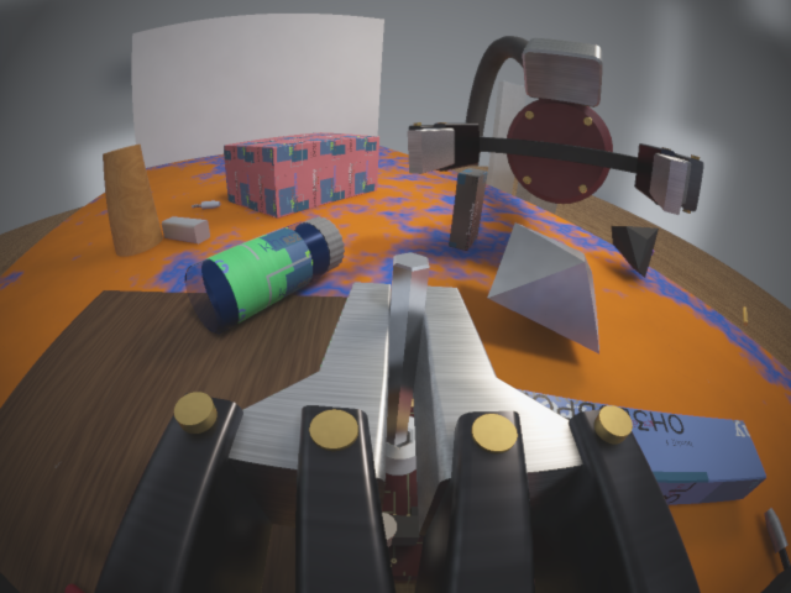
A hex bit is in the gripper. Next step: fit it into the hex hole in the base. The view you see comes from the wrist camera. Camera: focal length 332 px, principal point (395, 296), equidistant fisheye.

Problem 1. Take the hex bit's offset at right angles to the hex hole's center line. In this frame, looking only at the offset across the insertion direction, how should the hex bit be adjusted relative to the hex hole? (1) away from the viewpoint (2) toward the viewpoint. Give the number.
1
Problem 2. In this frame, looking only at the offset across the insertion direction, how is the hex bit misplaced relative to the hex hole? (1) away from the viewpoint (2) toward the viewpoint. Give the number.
2
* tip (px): (394, 436)
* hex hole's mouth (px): (399, 435)
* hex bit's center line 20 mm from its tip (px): (400, 377)
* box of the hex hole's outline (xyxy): [387, 425, 410, 446]
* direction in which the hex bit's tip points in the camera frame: [-0.06, 0.85, 0.52]
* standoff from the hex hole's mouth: 2 mm
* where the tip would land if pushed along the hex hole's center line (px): (393, 441)
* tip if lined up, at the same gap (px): (399, 430)
